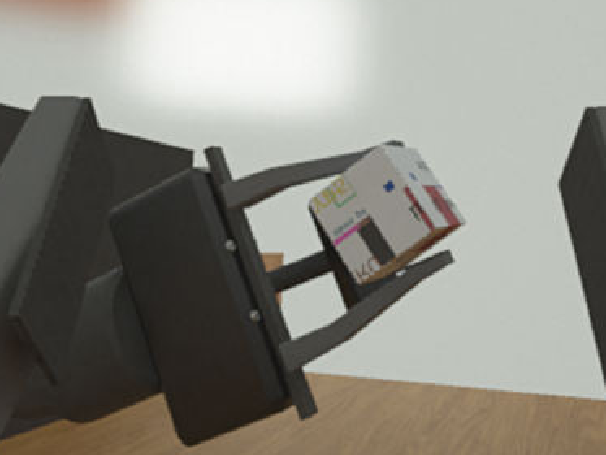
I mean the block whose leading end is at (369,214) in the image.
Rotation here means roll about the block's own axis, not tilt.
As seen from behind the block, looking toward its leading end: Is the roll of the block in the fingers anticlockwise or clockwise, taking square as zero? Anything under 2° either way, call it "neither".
Clockwise
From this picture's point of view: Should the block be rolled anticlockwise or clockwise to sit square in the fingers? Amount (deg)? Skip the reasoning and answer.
Clockwise, 11°
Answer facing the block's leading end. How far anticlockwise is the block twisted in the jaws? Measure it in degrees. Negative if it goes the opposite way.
+11
